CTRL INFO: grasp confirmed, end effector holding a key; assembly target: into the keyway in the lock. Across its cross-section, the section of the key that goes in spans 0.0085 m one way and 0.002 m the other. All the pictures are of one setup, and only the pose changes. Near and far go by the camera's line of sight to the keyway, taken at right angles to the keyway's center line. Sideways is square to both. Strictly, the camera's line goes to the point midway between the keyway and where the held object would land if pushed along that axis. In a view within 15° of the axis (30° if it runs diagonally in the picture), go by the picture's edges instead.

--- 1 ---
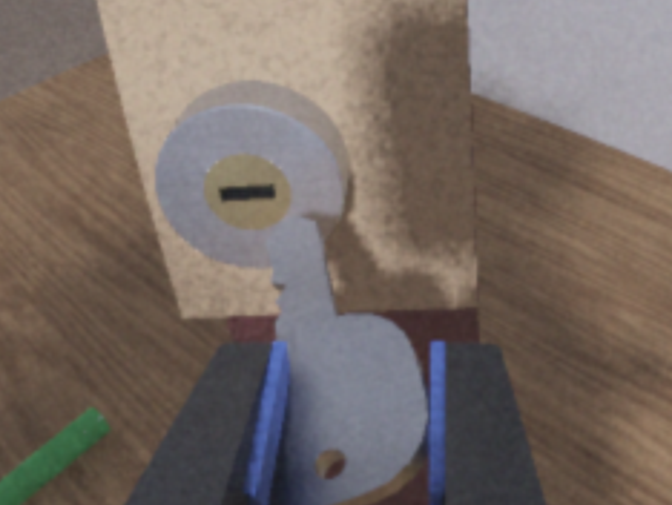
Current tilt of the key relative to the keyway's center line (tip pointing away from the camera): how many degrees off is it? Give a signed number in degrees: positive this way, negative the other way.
-4
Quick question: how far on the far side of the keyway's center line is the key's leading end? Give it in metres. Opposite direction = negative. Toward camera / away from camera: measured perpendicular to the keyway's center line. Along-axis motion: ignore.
-0.0038
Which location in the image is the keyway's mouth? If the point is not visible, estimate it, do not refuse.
[247, 192]
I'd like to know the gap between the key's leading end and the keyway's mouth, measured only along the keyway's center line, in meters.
0.0099 m

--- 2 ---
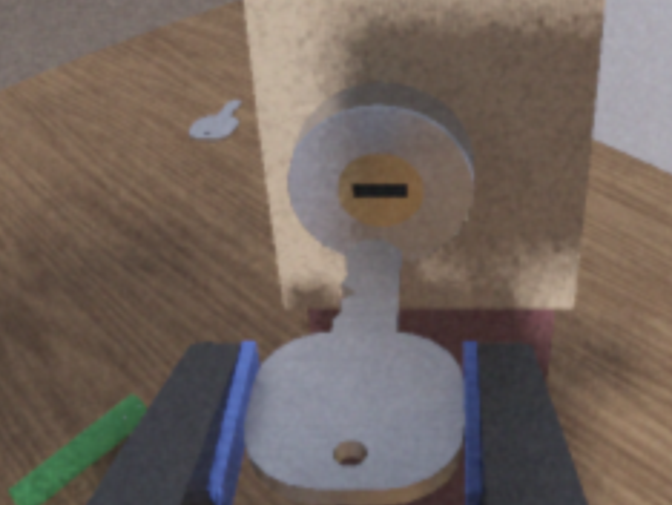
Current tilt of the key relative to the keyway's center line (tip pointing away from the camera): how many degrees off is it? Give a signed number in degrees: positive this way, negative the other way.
0
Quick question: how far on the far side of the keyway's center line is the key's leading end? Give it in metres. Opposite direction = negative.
0.0000
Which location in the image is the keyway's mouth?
[380, 190]
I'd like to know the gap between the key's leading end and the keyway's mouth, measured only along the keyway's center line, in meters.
0.0153 m

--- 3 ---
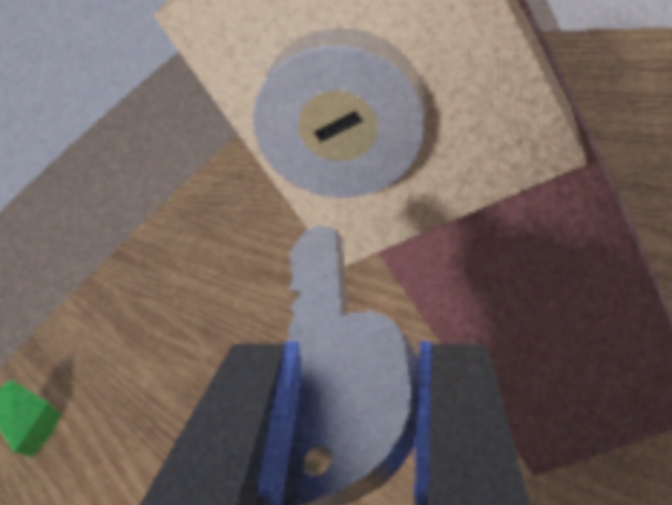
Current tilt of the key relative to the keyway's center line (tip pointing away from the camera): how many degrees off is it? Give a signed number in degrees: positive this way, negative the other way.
-3
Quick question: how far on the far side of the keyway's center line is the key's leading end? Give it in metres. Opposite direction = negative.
0.0014
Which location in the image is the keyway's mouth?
[338, 126]
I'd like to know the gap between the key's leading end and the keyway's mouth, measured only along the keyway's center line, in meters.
0.0316 m

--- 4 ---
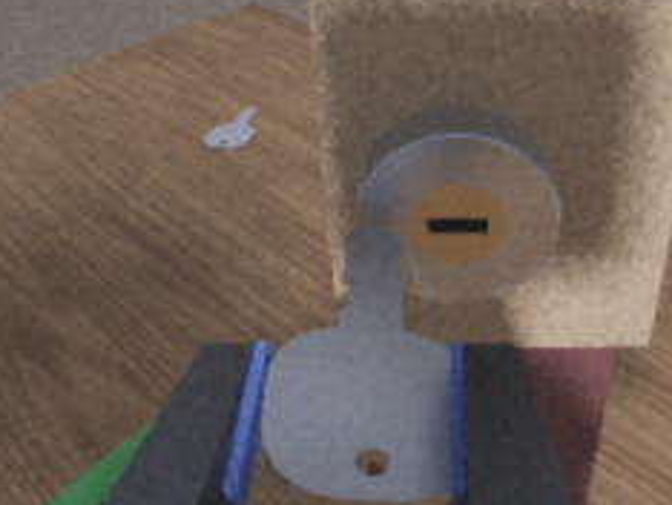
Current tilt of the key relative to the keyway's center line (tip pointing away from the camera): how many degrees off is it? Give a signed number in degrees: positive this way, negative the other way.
-6
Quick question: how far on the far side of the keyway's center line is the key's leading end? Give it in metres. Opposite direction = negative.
0.0000
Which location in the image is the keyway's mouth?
[457, 225]
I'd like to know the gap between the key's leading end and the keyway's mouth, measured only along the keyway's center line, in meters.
0.0021 m

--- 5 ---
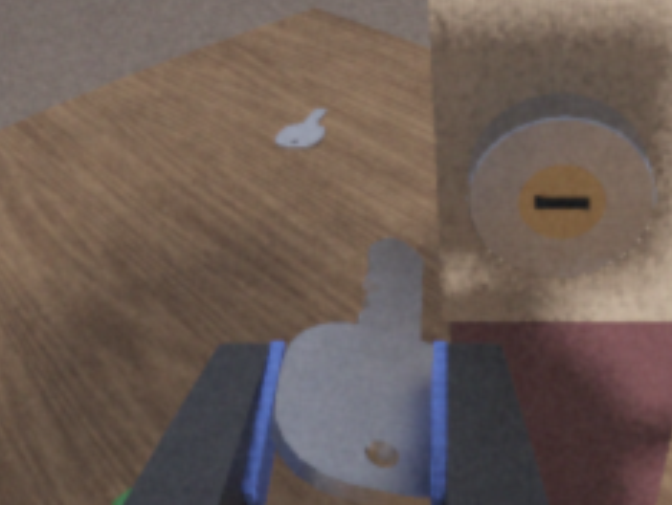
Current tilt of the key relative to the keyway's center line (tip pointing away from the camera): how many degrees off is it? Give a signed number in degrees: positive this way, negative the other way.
-1
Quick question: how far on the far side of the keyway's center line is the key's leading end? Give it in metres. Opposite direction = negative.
-0.0007
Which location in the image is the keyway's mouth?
[562, 202]
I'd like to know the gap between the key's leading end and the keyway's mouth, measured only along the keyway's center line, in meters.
0.0139 m

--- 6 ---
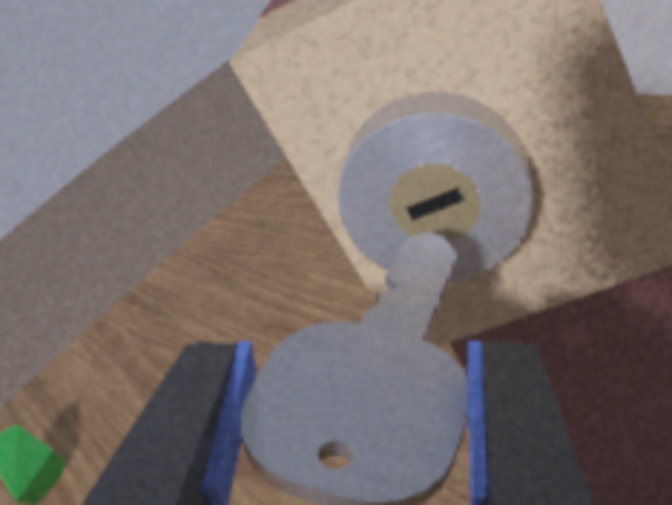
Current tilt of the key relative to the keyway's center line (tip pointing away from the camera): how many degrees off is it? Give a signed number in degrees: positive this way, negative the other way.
-8
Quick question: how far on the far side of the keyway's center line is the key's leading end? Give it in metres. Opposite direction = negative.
0.0001
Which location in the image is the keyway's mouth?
[434, 204]
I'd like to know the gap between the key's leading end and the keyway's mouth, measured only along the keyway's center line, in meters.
0.0105 m

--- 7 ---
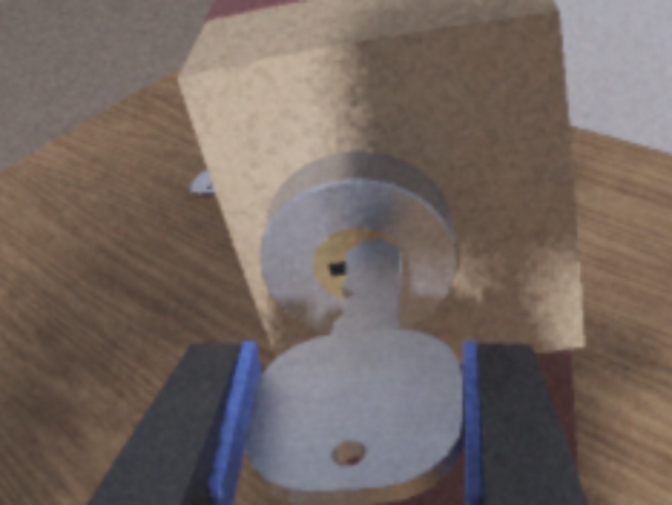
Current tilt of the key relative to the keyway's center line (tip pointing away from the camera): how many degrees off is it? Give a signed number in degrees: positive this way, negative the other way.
0
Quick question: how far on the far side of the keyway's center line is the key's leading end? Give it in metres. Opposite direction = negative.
-0.0059
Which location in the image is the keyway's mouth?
[358, 265]
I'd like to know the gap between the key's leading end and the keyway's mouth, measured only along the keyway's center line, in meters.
0.0024 m
